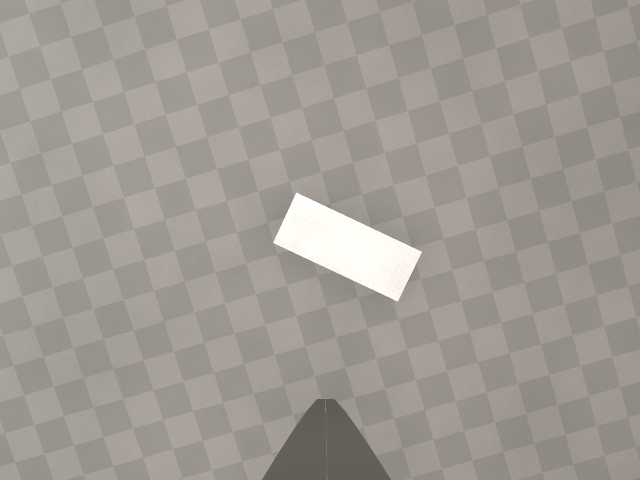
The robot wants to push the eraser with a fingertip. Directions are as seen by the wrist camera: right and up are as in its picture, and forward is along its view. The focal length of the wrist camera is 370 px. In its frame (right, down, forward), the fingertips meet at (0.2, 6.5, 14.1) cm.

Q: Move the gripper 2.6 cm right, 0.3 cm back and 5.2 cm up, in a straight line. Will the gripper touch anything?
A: Yes.

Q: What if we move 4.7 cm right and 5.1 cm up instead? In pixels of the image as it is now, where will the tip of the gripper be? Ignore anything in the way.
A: (448, 277)

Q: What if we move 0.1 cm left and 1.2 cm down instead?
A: (324, 443)
